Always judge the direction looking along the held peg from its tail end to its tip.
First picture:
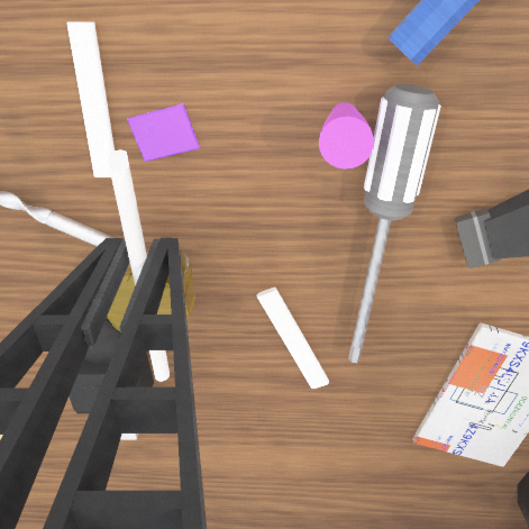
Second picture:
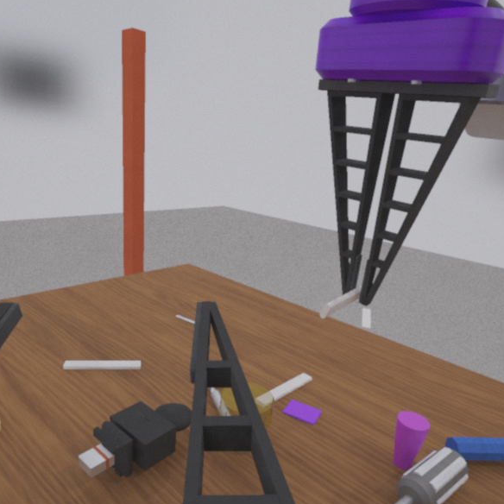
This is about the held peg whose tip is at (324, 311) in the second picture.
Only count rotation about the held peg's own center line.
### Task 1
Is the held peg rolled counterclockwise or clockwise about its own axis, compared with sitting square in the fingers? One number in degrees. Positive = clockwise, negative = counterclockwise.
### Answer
-19.0
